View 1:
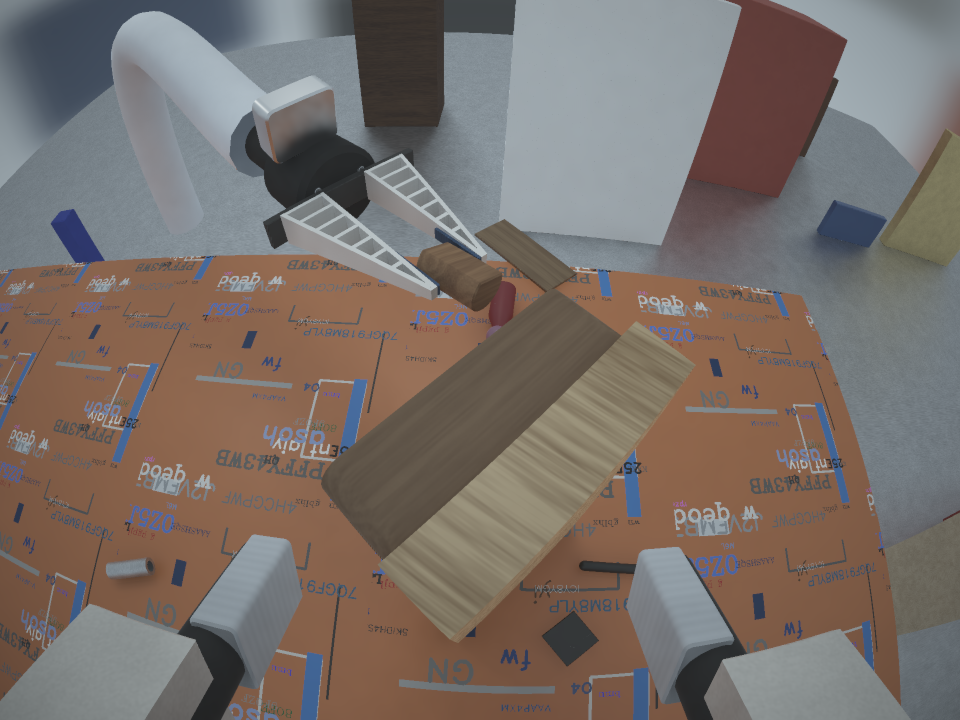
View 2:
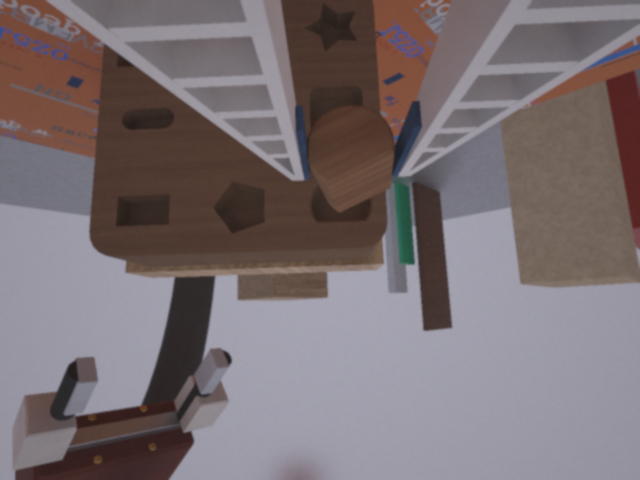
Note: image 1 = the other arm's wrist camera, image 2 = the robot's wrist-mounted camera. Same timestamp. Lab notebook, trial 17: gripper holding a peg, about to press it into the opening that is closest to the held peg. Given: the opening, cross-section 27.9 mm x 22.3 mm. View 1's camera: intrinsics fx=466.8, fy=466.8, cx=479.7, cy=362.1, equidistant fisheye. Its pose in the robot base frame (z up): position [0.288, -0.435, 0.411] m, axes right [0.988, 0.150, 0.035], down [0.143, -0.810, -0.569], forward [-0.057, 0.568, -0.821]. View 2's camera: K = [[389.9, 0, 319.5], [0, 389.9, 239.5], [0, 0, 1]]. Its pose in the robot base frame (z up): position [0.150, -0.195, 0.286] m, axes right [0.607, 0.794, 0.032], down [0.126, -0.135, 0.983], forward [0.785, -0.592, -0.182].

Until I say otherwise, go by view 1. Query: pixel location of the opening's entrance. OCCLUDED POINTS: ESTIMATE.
(527, 332)
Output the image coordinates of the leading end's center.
(488, 290)
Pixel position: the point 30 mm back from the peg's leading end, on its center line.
(443, 263)
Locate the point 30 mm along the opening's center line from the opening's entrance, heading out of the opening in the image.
(482, 299)
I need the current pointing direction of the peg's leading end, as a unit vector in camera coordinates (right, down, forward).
[0.79, 0.53, -0.30]
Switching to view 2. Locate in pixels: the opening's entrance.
(340, 202)
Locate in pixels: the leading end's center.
(356, 184)
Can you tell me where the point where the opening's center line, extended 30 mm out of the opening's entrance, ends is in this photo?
(342, 181)
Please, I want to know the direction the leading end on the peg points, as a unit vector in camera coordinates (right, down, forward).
[0.15, 0.15, 0.98]
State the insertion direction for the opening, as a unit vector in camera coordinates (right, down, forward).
[0.02, 0.18, 0.98]
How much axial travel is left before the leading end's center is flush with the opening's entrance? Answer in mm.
31.2 mm
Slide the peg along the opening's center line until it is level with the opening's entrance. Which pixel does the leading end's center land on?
(352, 205)
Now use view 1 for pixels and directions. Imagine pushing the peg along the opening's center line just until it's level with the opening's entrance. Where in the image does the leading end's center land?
(534, 324)
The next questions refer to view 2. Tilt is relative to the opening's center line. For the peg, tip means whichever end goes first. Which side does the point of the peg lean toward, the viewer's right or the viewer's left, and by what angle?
The viewer's right, 6.7°
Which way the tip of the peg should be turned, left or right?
It should be turned to the left.
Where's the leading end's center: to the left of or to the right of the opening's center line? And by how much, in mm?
right, 5.5 mm
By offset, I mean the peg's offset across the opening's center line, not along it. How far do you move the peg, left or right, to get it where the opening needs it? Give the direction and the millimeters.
5.5 mm left
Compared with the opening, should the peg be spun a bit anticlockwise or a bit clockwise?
clockwise
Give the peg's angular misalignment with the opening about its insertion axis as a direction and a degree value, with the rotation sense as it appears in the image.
anticlockwise 22.5 deg
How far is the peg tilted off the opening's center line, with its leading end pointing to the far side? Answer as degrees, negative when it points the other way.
2.8
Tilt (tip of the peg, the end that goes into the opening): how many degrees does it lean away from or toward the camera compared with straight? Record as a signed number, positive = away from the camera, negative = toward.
2.8°
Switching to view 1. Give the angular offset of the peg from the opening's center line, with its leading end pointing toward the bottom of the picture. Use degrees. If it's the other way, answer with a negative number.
-5.0
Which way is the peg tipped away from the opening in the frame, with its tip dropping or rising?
rising
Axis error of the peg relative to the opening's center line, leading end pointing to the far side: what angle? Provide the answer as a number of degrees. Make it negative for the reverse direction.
5.2
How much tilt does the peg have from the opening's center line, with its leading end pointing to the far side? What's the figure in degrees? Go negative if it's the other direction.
5.2
